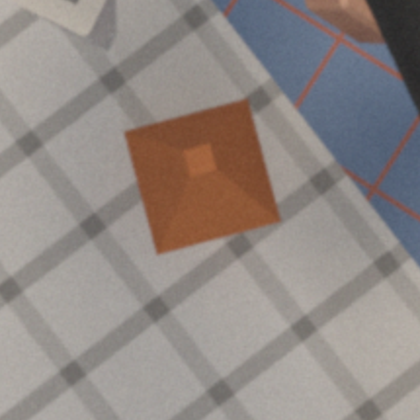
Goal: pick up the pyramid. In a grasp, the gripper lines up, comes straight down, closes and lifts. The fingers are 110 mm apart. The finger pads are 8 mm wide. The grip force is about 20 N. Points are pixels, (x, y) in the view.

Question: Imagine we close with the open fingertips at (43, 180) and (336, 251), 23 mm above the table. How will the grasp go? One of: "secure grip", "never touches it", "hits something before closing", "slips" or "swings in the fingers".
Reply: slips
